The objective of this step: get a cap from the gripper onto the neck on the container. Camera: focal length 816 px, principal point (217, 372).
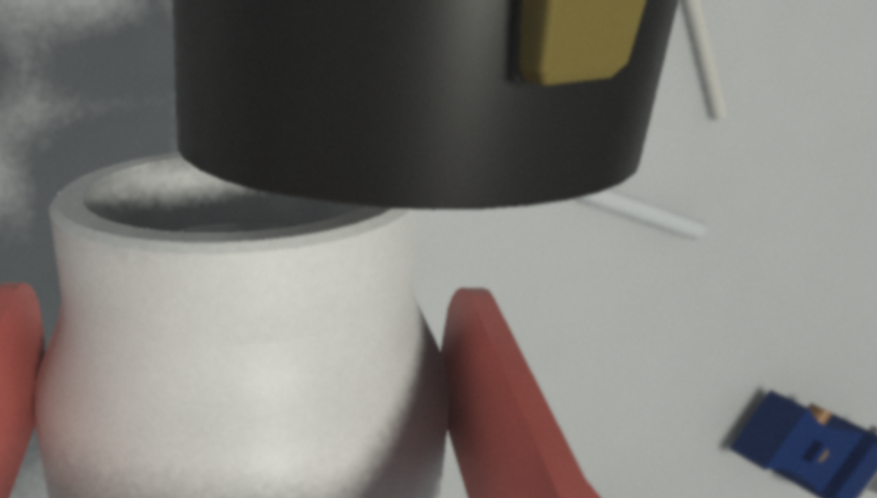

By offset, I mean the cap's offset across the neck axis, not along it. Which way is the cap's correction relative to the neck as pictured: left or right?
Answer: Left
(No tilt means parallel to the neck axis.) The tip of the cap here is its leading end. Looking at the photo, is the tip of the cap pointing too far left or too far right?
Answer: It's pointing too far left.
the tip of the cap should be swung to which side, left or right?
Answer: right
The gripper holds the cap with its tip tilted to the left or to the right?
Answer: The tip is tilted to the left.
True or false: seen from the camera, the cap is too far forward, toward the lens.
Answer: True
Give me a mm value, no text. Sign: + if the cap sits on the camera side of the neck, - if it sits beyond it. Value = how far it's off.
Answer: 3.0
